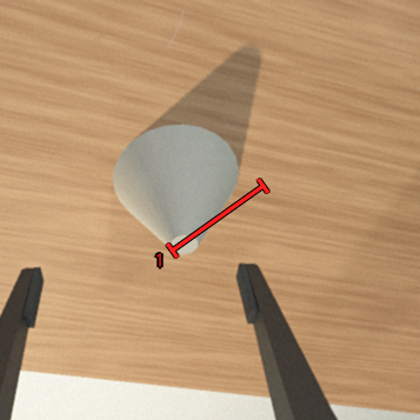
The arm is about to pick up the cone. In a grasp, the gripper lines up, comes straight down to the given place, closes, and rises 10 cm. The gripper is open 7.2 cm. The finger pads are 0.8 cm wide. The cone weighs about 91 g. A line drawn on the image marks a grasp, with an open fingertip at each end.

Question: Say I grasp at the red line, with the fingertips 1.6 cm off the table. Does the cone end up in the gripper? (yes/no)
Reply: no
